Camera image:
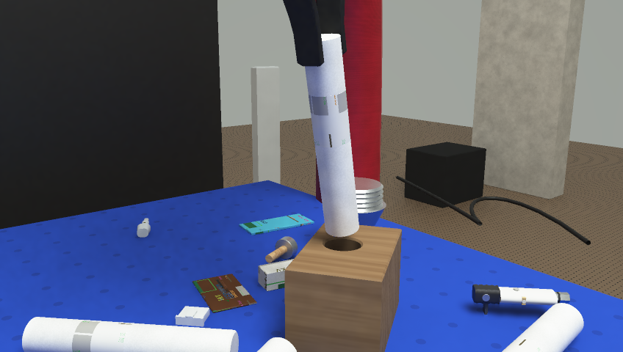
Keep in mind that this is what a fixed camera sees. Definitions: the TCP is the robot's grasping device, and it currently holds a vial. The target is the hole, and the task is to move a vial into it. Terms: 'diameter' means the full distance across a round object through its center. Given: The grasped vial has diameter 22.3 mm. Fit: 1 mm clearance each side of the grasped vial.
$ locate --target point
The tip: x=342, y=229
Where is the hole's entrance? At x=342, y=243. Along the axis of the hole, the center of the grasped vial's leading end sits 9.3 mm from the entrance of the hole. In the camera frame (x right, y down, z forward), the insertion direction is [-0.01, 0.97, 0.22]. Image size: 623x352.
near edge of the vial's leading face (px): x=342, y=237
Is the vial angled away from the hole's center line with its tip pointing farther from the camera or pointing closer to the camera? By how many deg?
farther, 11.0°
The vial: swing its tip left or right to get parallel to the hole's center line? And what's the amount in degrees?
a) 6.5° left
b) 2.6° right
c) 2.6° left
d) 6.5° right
a
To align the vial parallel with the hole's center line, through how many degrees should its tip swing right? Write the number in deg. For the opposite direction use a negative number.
-6.5
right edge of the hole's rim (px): x=361, y=244
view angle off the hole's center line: 69.1°
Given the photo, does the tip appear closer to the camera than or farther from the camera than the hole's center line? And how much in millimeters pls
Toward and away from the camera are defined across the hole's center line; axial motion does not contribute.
farther, 2.1 mm
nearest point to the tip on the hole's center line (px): x=343, y=230
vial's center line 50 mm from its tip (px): x=334, y=160
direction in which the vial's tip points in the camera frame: [0.12, 0.91, 0.40]
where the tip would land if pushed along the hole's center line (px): x=342, y=242
